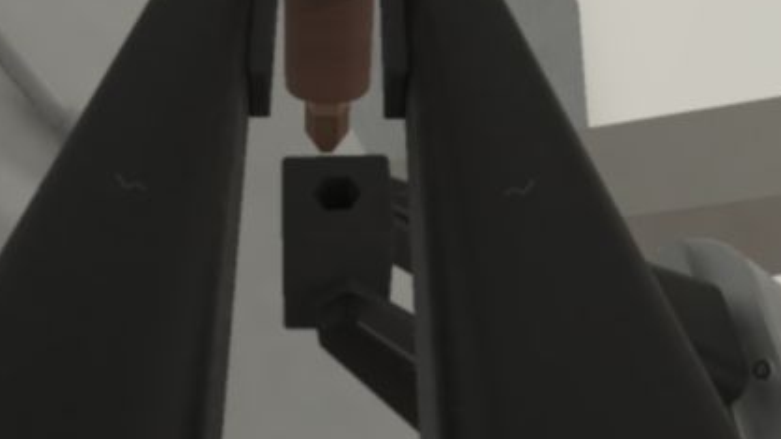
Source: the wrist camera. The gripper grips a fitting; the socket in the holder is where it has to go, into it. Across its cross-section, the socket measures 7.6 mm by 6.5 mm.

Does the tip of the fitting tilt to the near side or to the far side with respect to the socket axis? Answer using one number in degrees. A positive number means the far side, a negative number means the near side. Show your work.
If it were straight, the fitting would be seen about 42° from end-on
It's seen about 42° from end-on
Its rear end leans 42 - 42 = 0°
So: 0
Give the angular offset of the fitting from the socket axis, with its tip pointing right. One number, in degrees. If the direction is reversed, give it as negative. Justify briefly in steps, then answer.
Tip at (326, 145)
20 mm back along its center line: (328, 51)
If it were straight, that would be at (328, 51)
The difference has a component of 0.0 px right
At about 6.89 px/mm, that's 0.0 / 6.89 = 0.0 mm
Its rear end leans asin(0.0 / 20) = 0° that way
So: 0
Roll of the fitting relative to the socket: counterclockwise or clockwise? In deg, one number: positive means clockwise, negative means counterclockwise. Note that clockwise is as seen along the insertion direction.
3
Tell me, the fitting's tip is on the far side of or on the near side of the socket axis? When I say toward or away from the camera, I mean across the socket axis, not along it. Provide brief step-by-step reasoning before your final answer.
Tip at (326, 145), socket at (337, 192)
Gap along the axis ≈ 6.2 mm
Pushed straight in, it lands at (326, 172)
Its miss has a component of 19.6 px to the far side
Scale that way ≈ 4.92 px/mm
Offset = 19.6 / 4.92 = 4.0 mm
So: far side
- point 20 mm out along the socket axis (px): (339, 101)
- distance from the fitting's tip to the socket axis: 4.4 mm
